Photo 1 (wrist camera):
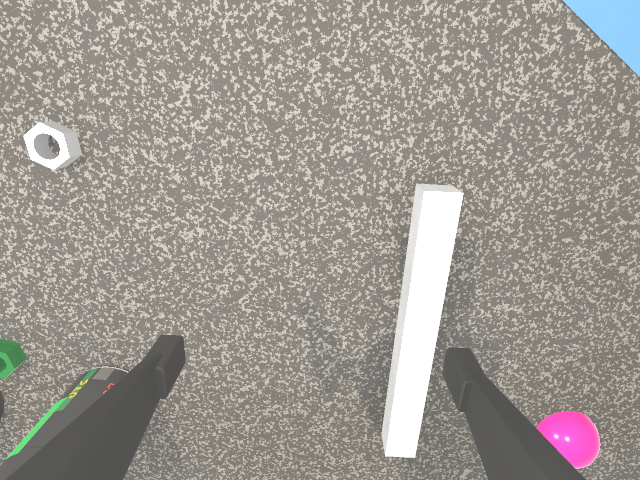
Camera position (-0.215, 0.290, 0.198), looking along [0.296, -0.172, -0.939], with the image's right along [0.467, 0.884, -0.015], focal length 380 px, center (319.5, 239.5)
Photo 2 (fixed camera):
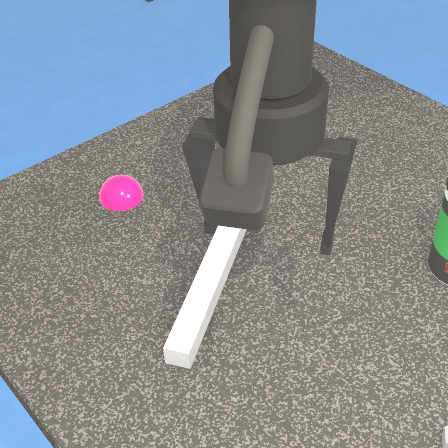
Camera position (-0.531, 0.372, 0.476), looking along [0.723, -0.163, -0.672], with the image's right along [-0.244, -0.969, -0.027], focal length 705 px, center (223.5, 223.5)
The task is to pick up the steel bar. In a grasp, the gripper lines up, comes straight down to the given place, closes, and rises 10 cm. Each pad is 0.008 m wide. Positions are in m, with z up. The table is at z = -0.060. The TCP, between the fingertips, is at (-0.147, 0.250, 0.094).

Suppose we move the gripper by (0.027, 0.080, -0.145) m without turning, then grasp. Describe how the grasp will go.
It swings in the fingers, since they grip too far from its center of mass.

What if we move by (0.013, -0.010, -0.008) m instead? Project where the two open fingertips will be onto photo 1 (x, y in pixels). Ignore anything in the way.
(191, 373) and (424, 383)
